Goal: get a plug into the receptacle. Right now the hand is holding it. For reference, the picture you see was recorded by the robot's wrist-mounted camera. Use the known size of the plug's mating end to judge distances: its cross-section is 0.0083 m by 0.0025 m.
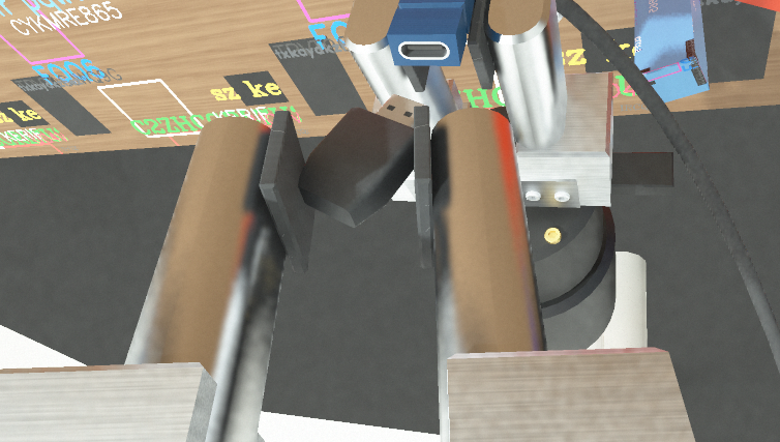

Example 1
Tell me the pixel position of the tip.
(411, 103)

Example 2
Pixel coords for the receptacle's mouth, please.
(423, 50)

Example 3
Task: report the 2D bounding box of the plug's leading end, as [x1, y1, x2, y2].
[392, 93, 430, 113]

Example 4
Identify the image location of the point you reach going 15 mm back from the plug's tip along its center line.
(361, 162)

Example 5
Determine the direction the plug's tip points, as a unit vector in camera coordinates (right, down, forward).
[0.53, -0.73, 0.44]

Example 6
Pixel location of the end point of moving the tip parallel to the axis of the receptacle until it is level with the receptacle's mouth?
(425, 57)

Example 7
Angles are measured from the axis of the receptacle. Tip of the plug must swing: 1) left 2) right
1

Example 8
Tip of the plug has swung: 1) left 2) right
2

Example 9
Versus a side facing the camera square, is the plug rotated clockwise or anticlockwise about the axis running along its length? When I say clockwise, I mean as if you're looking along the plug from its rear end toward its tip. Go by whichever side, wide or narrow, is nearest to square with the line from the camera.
Anticlockwise

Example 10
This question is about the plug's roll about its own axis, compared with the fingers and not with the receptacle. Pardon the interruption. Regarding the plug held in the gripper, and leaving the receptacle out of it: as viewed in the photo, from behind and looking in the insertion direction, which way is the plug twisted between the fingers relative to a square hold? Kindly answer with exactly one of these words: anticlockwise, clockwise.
anticlockwise

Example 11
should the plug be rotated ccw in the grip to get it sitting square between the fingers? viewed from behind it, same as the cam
no

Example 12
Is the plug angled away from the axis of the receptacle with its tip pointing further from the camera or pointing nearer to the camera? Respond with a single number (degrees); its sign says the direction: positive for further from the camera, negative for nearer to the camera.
-10.0

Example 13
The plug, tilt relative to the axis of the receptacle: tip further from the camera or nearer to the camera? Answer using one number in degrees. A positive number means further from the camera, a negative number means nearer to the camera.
-10.0

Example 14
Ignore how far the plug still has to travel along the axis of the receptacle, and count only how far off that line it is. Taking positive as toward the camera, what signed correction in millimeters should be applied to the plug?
+1 mm

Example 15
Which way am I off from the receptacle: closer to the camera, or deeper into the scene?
Deeper into the scene.
